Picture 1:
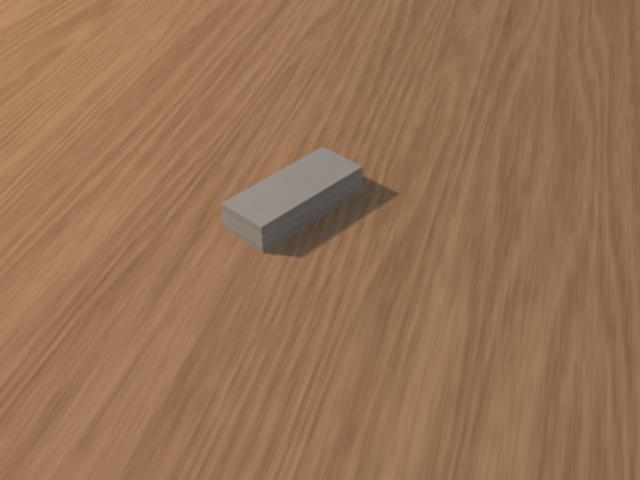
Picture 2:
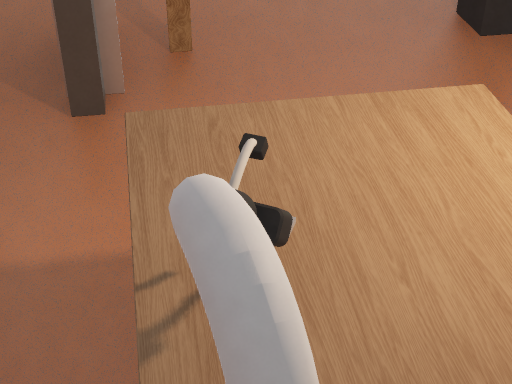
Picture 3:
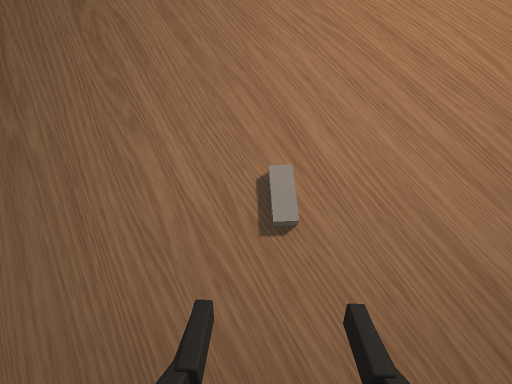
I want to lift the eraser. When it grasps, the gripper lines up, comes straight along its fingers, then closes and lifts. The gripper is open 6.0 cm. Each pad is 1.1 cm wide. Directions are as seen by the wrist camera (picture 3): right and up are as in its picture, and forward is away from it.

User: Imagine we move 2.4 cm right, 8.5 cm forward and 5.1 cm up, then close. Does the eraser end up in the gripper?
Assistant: No.

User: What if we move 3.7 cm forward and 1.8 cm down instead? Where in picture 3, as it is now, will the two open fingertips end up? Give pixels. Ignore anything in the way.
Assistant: (223, 312) and (323, 315)

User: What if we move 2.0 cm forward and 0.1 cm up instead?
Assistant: (218, 290) and (330, 293)

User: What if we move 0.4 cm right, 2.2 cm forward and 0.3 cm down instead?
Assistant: (227, 297) and (337, 300)

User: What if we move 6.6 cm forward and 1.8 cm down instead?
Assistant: (228, 293) and (313, 295)

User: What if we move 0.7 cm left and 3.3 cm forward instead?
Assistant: (211, 285) and (314, 287)

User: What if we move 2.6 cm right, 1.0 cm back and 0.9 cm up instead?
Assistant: (271, 299) and (414, 303)

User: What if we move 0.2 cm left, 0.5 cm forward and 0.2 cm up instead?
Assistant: (210, 301) and (336, 304)
